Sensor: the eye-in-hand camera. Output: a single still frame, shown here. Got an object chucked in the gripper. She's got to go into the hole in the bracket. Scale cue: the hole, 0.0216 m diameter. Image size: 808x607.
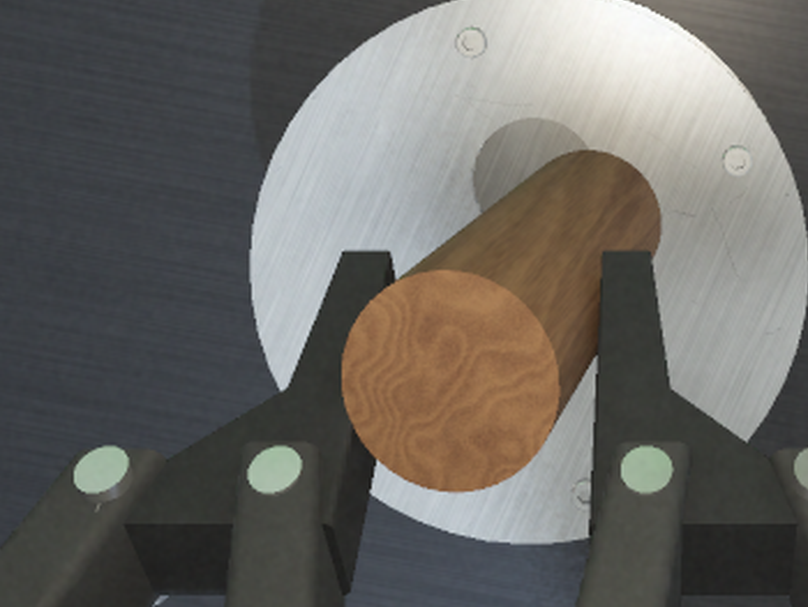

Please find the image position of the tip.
[589, 222]
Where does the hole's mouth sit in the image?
[534, 180]
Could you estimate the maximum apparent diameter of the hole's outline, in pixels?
126 px
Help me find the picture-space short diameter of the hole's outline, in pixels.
124 px
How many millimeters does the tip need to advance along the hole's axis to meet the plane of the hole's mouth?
Can't tell exactly from nearly end-on: roughly 31 to 55 mm. A look from the side would help.
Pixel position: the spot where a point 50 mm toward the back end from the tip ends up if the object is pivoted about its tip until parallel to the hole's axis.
[561, 326]
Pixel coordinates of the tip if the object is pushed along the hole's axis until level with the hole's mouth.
[602, 173]
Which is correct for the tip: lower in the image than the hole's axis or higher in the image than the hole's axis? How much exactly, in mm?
Higher, 1.3 mm
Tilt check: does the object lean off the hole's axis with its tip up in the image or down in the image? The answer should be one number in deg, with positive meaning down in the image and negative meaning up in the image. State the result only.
0
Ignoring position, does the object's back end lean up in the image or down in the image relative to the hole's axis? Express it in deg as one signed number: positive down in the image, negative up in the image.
0
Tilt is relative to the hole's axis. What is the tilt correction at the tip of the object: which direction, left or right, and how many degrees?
Left, 8°
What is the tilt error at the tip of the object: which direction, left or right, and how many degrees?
Right, 8°
